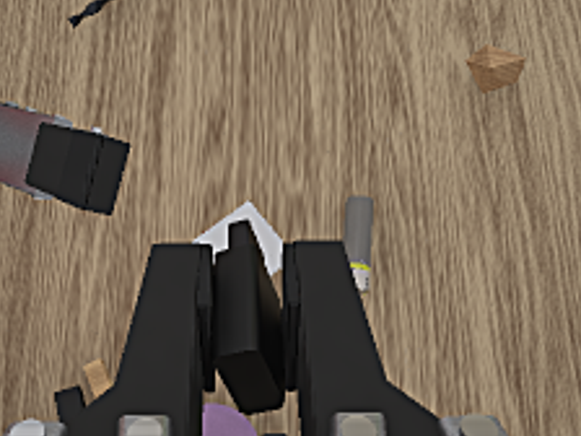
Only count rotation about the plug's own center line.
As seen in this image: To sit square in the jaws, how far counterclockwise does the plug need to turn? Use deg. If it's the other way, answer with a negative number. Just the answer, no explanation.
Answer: -17
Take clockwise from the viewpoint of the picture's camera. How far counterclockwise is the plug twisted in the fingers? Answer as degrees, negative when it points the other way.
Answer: 17
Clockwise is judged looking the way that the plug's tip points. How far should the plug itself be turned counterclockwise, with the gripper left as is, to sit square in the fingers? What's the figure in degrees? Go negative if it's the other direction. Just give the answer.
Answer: -17
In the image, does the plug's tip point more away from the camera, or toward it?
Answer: away
